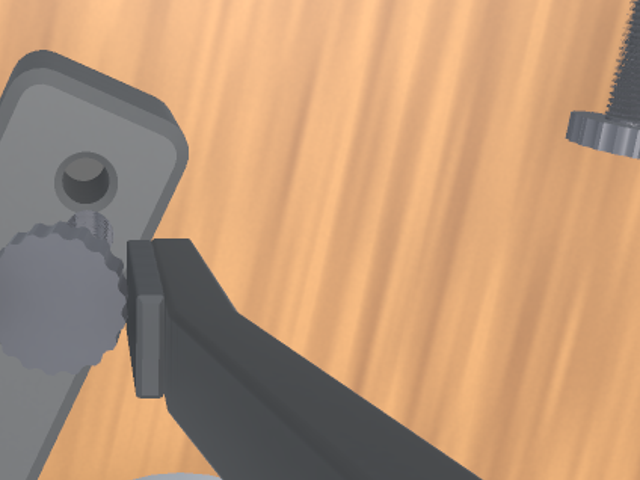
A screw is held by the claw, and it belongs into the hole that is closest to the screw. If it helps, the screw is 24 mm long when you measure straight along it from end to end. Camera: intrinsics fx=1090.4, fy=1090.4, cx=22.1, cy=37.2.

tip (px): (89, 233)
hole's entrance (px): (86, 183)
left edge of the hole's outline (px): (62, 182)

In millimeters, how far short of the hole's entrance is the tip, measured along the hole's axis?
Hard to tell when looking along the axis: roughly 15 to 31 mm. A side view would settle it.
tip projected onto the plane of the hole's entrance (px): (85, 193)
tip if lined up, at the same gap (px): (90, 221)

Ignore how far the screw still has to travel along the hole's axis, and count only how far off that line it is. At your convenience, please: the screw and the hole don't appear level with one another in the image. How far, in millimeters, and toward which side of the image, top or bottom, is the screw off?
Toward the bottom, 1 mm

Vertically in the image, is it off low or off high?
Low

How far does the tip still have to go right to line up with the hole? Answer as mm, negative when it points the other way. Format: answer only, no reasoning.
0

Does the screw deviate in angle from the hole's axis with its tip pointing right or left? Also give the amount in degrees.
10.5° right

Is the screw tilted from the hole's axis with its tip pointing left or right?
right
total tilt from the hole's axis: 10.5°
